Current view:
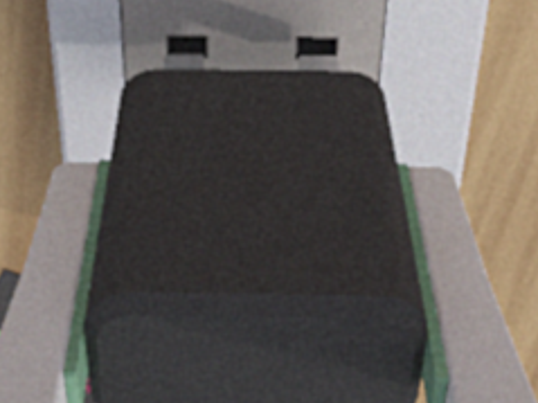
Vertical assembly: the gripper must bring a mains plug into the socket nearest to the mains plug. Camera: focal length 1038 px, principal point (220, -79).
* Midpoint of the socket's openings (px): (252, 47)
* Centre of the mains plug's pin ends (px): (250, 63)
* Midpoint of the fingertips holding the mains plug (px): (252, 180)
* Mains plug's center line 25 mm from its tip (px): (252, 170)
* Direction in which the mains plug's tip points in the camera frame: [0.02, -0.50, 0.87]
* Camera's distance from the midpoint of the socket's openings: 17.7 cm
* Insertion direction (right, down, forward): [0.02, -0.50, 0.87]

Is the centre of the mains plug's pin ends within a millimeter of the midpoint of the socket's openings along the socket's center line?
No
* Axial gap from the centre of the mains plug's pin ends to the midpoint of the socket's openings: 4.7 mm
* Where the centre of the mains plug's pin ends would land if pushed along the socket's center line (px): (250, 46)

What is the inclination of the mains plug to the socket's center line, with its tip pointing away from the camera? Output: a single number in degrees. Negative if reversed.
0

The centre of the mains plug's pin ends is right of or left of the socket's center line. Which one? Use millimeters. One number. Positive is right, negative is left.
-0.2

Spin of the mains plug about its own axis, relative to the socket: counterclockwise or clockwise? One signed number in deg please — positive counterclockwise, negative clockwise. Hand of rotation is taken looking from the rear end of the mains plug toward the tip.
0

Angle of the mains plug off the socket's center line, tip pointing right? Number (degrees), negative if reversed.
0
